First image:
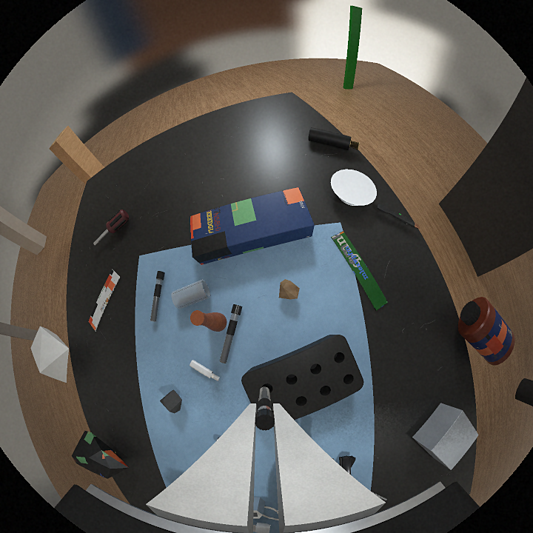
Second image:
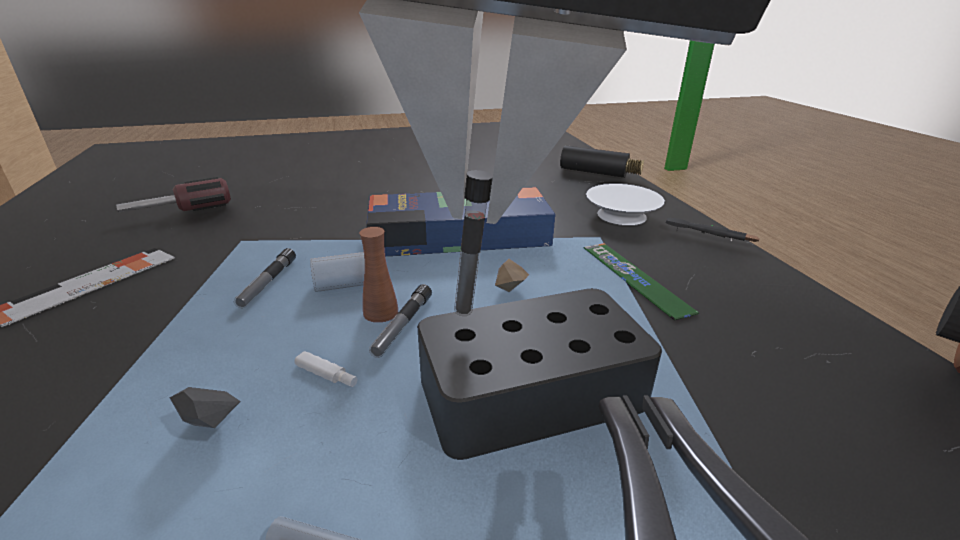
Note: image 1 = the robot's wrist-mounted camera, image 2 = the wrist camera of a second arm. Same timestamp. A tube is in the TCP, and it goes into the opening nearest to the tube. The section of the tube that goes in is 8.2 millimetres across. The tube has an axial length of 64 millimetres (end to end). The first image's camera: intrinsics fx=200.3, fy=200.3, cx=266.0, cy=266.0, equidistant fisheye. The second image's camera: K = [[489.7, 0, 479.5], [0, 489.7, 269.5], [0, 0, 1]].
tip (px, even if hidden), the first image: (264, 391)
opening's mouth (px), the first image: (267, 388)
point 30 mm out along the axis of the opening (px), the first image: (263, 399)
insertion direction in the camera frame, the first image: [0.10, 0.32, 0.94]
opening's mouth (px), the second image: (465, 334)
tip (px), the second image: (462, 311)
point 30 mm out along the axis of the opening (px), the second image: (464, 278)
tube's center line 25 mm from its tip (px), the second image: (468, 263)
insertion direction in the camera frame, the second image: [-0.01, 0.87, 0.50]
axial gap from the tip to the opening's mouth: 12 mm
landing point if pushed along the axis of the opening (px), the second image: (463, 333)
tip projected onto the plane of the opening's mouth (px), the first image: (266, 387)

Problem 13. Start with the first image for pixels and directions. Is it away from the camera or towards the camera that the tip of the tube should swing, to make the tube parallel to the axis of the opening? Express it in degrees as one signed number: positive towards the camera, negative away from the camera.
2

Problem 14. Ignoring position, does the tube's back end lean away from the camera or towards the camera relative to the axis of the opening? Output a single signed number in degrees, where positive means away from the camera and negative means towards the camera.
-2

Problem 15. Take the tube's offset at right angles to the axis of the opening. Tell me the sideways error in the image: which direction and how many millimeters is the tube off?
Left, 1 mm

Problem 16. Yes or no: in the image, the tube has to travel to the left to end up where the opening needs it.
No

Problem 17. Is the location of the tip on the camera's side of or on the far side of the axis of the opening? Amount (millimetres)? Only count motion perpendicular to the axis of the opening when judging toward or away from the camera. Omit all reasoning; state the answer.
1 mm to the camera's side
